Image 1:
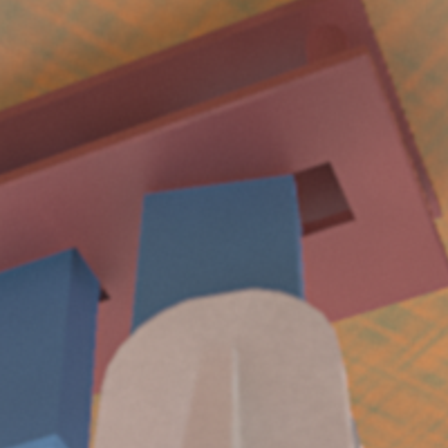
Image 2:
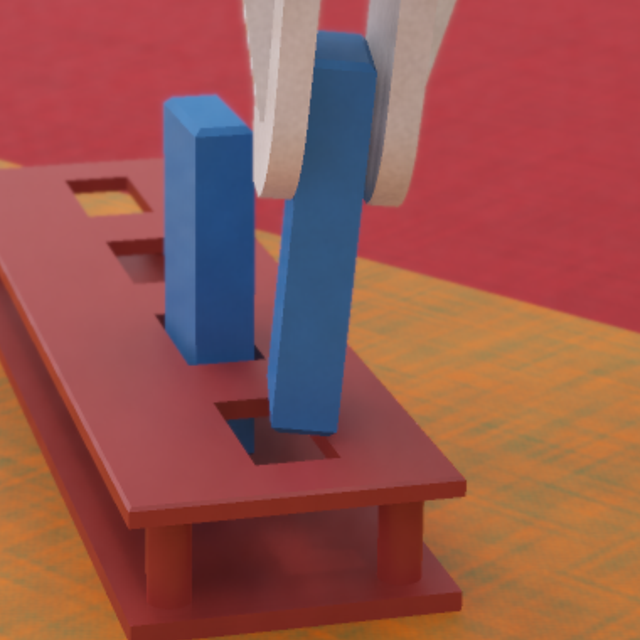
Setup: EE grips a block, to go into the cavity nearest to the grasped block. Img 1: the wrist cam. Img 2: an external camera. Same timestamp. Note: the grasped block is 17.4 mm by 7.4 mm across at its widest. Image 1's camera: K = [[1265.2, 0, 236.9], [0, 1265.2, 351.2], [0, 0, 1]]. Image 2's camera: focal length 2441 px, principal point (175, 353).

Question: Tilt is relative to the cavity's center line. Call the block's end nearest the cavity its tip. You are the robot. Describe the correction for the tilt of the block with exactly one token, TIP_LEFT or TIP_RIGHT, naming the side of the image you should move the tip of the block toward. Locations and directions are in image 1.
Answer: TIP_LEFT
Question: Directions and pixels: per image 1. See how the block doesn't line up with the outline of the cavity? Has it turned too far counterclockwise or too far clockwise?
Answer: clockwise
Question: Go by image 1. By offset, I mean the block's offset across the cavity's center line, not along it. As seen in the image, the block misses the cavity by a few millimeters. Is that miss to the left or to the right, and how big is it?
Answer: To the left, 4.9 mm
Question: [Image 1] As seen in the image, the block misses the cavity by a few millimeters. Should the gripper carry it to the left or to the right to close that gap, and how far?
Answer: To the right, 4.9 mm
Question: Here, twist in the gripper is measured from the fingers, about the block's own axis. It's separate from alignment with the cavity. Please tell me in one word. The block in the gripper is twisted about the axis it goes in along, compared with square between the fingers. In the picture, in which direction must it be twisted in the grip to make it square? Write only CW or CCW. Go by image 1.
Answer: CCW
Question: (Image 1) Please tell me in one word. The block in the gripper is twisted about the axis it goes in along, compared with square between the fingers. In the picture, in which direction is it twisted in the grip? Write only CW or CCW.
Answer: CW
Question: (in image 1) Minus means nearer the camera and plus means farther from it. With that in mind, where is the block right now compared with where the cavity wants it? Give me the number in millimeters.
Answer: -2.5 mm
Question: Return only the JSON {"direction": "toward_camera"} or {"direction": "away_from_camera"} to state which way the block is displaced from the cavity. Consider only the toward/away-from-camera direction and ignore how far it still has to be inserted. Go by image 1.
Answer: {"direction": "toward_camera"}
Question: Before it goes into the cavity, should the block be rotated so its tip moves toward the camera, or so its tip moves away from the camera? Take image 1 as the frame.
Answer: It should be rotated so its tip moves toward the camera.
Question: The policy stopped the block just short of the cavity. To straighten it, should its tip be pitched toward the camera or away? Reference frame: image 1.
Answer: Its tip should be pitched toward the camera.
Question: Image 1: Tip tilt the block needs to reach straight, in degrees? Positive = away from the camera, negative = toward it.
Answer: -5°
